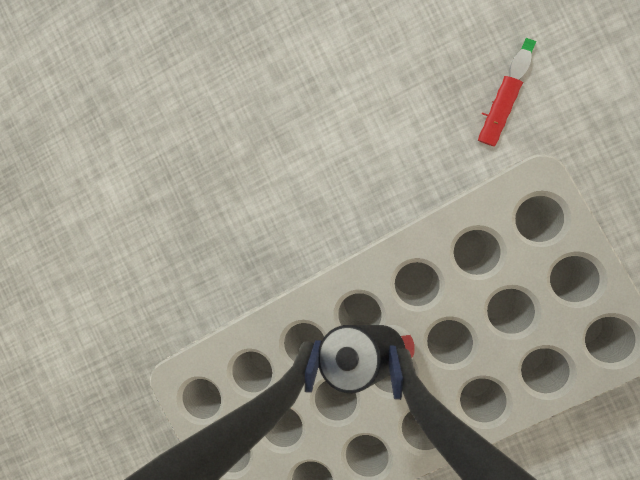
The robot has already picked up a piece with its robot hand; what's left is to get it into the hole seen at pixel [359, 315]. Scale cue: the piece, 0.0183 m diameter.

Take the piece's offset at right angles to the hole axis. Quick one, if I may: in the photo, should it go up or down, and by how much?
Up, 10.8 mm
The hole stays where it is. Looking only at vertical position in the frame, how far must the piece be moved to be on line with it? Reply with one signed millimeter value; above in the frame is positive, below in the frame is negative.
+10.8 mm
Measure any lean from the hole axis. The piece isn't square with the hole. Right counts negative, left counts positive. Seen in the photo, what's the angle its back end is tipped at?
11.8°
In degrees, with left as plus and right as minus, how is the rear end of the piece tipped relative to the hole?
+11.8°
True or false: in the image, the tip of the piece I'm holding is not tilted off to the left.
True
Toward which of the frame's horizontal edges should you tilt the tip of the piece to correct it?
Toward the top edge
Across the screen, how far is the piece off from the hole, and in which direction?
14.4 mm to the right
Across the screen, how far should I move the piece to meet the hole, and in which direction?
14.4 mm to the left
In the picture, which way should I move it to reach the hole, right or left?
left
